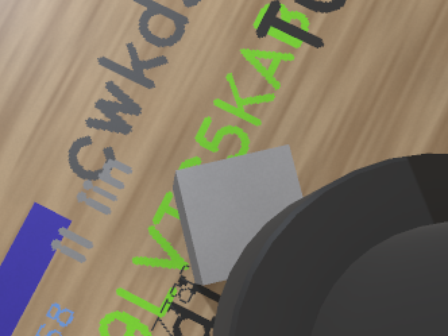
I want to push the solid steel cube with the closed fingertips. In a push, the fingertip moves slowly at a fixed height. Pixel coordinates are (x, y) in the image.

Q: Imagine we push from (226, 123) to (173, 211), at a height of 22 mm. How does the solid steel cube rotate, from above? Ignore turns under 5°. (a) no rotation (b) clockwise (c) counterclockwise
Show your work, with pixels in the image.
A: In the image, it goes mostly down.
The center of mass is at (238, 219).
The push's line passes left of the center of mass.
Pushing down, left of the center of mass, turns it counterclockwise.
Answer: c
